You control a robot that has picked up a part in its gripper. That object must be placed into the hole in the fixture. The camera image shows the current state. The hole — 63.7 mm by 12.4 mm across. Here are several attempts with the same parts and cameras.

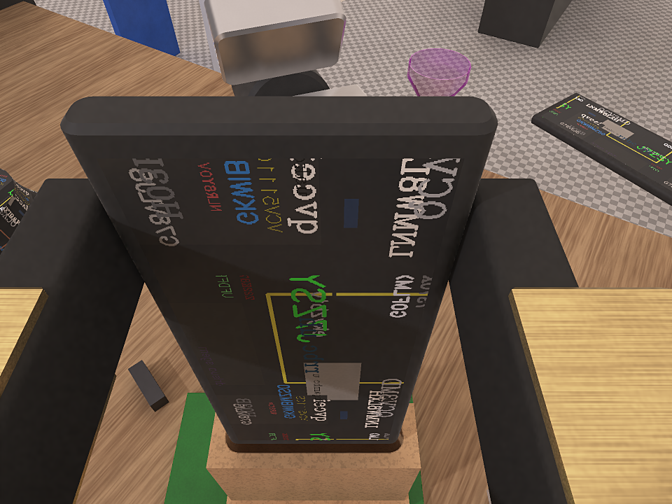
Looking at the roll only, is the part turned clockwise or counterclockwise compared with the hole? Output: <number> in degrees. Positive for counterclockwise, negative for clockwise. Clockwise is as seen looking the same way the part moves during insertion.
0

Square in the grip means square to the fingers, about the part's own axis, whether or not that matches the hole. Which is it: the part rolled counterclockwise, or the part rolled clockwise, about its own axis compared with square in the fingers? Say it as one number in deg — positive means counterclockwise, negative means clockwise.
0

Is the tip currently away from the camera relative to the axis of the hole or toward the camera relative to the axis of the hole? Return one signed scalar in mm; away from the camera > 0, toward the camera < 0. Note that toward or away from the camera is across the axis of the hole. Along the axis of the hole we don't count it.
0

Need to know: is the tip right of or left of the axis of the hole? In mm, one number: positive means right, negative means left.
0
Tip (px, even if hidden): (314, 432)
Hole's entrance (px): (314, 434)
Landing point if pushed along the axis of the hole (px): (314, 434)
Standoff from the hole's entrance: 2 mm

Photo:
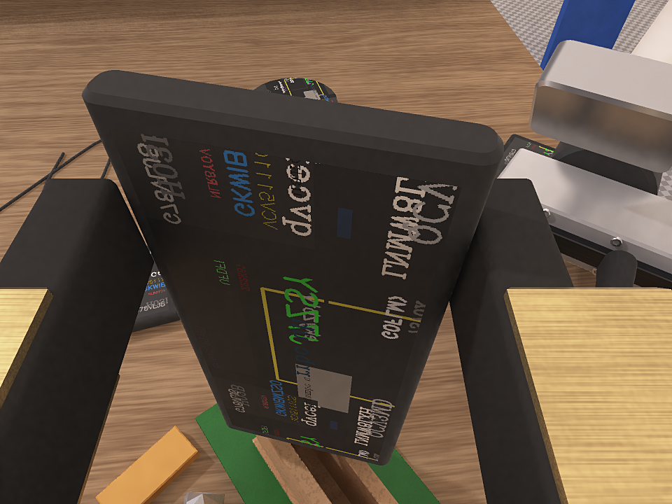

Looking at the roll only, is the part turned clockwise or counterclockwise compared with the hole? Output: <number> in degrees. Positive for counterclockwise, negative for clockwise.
39

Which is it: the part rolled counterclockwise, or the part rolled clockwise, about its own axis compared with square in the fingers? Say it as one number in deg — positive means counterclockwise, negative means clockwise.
-13

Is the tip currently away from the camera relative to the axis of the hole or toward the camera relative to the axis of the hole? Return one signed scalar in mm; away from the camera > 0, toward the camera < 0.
7

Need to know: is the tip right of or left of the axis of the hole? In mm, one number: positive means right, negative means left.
-5
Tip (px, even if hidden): (307, 435)
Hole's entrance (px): (323, 459)
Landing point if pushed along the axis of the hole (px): (307, 440)
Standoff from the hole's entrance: 6 mm

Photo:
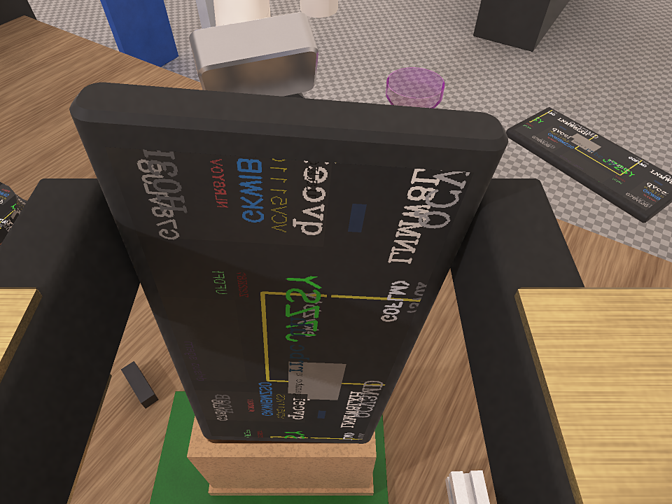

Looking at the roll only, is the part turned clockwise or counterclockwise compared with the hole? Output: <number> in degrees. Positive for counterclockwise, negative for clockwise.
0

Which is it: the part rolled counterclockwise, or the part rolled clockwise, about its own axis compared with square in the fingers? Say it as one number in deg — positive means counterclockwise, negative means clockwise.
0

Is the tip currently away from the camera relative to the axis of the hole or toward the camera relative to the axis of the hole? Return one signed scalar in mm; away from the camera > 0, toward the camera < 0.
-10

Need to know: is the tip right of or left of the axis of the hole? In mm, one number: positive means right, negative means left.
1
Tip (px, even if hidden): (288, 430)
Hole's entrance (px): (283, 427)
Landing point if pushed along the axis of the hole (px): (292, 449)
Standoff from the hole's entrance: 23 mm

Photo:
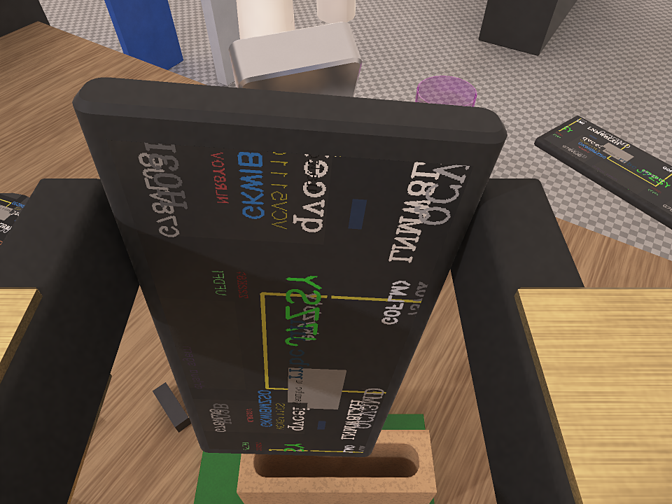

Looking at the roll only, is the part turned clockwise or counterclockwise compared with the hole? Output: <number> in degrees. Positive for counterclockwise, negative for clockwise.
0

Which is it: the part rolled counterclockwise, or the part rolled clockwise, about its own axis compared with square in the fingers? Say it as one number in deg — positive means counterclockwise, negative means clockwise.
0

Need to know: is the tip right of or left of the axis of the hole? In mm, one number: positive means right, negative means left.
-17
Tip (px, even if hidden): (287, 443)
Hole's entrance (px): (336, 459)
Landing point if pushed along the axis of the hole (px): (292, 460)
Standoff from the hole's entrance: 21 mm

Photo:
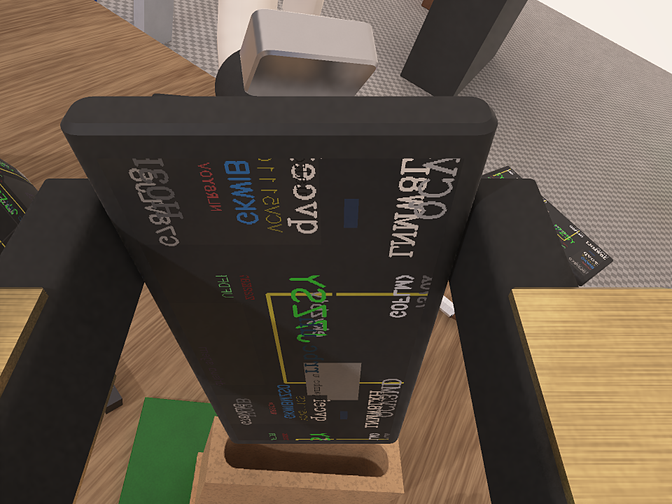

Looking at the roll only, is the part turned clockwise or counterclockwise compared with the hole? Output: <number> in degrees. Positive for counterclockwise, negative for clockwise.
-1

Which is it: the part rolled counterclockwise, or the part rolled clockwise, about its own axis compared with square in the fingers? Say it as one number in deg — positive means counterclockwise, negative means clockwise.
0

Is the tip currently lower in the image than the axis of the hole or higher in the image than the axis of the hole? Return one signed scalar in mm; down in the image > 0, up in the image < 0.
-3

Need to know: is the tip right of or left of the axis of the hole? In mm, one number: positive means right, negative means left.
-3
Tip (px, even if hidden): (314, 432)
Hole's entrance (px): (310, 455)
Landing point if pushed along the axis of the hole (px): (303, 445)
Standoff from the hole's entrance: 15 mm

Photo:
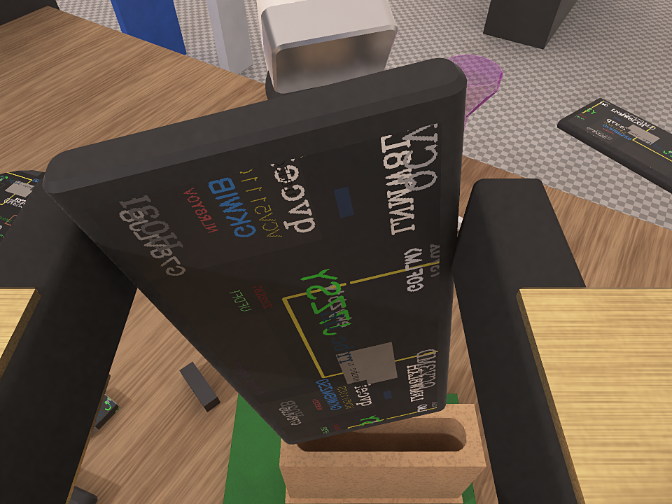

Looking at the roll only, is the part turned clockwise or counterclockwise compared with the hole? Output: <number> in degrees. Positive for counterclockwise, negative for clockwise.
9

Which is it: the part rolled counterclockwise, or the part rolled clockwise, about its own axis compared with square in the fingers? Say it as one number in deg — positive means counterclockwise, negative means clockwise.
10

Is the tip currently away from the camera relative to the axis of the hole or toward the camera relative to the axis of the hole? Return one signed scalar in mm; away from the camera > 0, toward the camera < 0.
1

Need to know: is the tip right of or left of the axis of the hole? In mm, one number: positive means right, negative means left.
-7
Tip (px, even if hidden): (363, 416)
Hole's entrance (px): (380, 434)
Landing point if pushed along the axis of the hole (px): (362, 426)
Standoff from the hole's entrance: 10 mm

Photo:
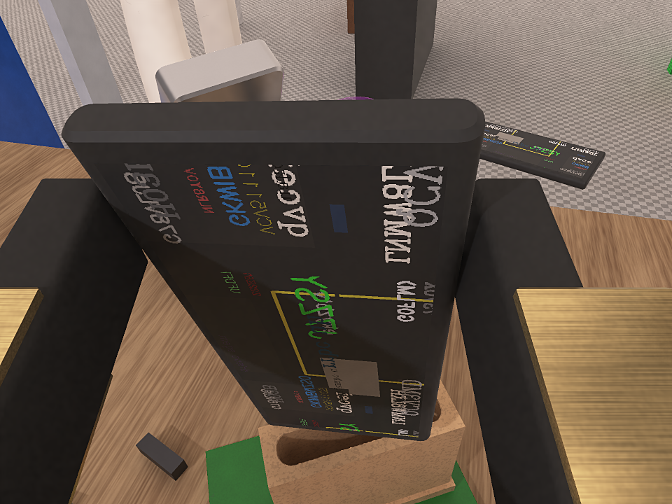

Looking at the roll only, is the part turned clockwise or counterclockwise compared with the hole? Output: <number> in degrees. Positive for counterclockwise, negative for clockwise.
-25

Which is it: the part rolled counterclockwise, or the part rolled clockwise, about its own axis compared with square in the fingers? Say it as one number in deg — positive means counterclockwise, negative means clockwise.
-8

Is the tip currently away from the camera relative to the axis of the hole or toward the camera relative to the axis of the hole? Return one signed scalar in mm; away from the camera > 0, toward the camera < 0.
-2

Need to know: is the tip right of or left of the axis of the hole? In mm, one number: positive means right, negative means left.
-5
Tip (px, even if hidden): (346, 421)
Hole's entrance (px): (360, 427)
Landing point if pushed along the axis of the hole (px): (346, 431)
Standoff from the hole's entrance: 8 mm

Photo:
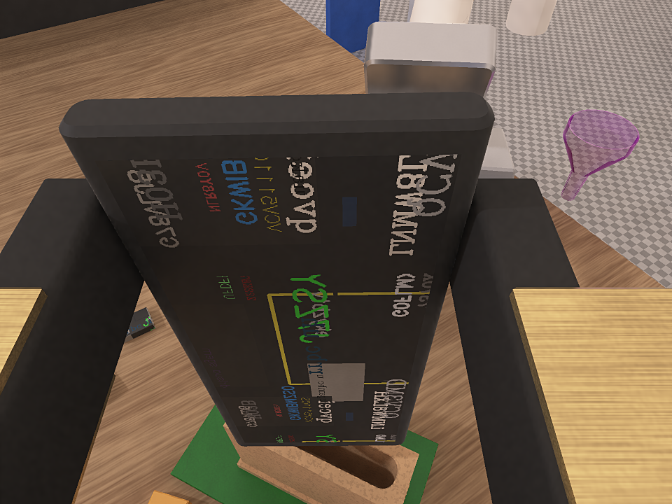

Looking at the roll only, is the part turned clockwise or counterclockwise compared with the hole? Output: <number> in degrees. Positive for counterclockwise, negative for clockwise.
25

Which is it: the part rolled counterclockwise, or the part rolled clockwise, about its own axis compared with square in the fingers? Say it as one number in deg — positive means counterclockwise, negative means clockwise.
0

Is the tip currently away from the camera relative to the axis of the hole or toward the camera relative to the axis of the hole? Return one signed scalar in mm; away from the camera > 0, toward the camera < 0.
-4

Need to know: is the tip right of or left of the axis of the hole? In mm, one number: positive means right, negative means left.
1
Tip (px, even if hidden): (320, 434)
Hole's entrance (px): (319, 439)
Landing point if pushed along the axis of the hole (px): (321, 449)
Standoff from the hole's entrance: 18 mm
